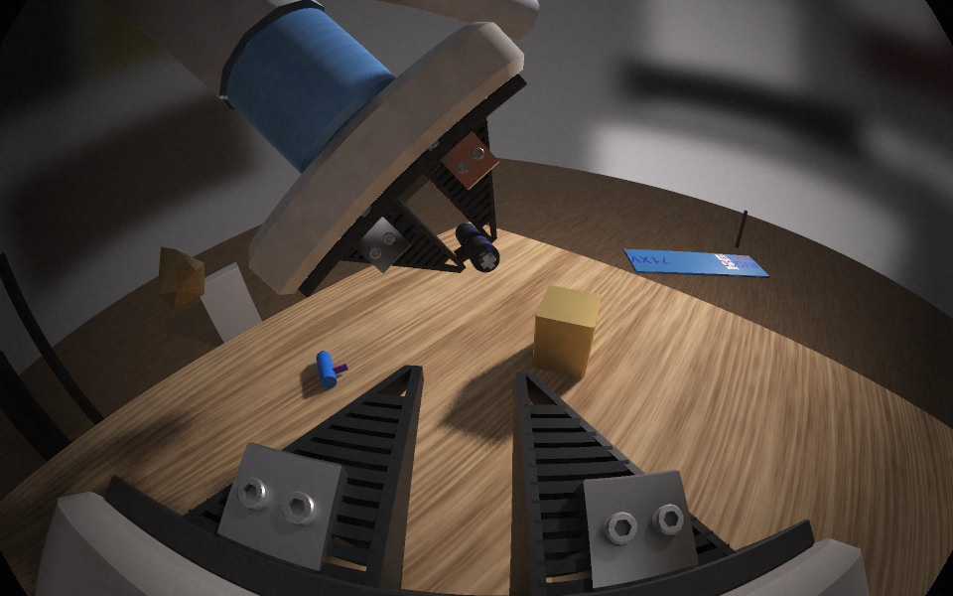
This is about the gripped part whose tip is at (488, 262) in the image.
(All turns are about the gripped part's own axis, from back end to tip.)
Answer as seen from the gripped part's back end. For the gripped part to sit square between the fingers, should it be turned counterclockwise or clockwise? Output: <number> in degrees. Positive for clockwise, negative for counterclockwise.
9
